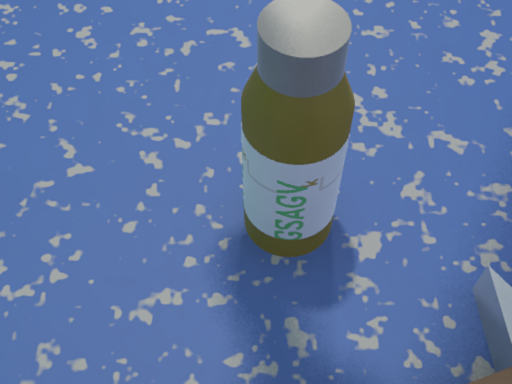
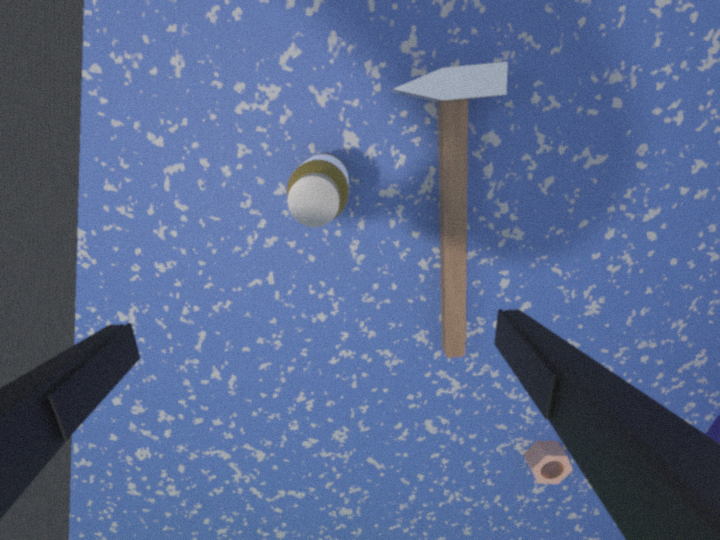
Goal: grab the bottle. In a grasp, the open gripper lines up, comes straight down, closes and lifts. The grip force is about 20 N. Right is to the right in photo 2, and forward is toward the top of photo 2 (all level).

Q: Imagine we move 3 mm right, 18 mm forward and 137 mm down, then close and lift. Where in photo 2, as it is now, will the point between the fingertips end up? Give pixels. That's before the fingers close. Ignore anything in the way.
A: (336, 197)

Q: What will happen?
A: It's held firmly, and lifts cleanly.

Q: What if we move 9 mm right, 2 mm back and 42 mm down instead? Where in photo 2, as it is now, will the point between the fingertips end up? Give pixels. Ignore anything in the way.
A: (346, 287)

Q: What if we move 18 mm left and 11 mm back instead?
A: (261, 366)

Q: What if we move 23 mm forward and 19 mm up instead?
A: (308, 288)

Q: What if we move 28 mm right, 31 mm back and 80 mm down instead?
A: (382, 308)
